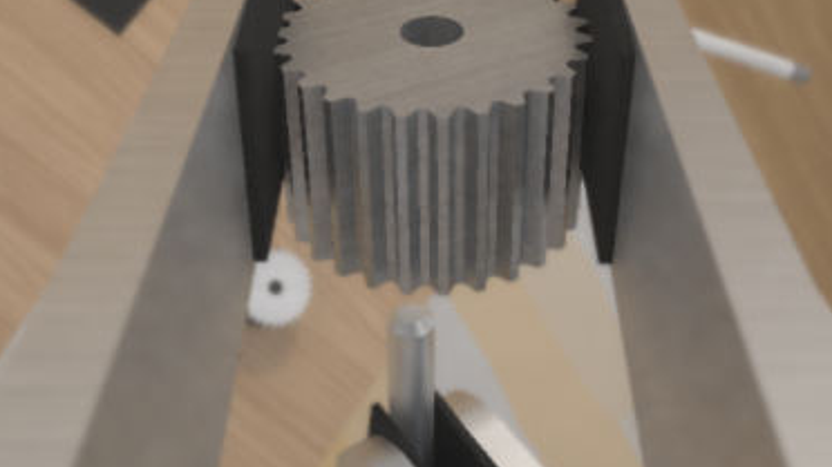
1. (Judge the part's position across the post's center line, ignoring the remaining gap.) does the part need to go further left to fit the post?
yes
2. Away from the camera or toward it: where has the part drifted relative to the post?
Toward it
